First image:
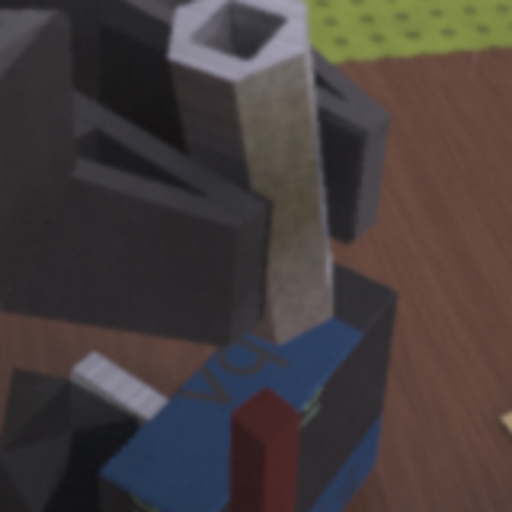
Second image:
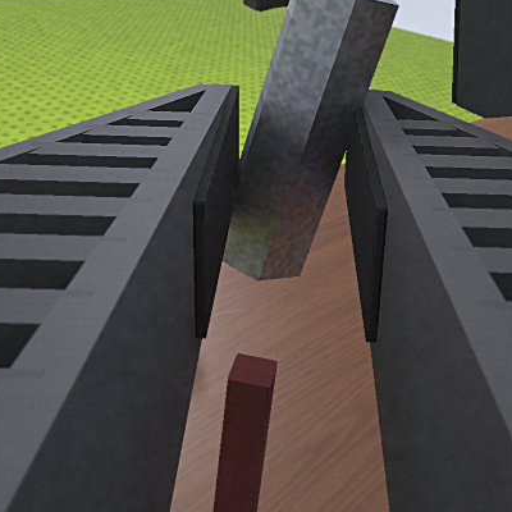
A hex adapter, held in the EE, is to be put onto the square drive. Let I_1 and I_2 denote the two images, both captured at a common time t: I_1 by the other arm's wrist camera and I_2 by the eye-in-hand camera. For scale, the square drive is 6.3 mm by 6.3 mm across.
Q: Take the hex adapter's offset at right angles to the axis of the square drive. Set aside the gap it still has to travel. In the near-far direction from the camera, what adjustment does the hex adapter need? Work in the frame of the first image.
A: Move it nearer the camera.

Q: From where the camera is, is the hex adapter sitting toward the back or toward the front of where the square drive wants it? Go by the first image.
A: back

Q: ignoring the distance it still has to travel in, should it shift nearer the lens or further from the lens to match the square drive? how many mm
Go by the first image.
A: nearer the lens, 1 mm

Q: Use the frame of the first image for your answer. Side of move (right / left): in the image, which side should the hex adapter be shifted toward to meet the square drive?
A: Left

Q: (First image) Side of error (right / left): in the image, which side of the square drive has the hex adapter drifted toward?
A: Right

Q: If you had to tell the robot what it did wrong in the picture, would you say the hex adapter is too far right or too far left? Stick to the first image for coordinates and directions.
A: I'd say it's too far right.

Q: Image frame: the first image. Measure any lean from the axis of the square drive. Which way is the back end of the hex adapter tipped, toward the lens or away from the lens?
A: Toward the lens

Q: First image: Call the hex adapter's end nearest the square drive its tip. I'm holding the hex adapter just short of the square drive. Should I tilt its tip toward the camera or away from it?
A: Toward the camera.

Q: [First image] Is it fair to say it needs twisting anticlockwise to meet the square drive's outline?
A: No

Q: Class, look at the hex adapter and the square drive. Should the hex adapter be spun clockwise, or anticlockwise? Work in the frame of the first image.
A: clockwise

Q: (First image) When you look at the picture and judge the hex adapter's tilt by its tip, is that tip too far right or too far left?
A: The tip is too far right.

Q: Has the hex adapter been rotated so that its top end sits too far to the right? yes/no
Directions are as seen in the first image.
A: no

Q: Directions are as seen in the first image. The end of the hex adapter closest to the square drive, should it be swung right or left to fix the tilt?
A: It should be swung left.
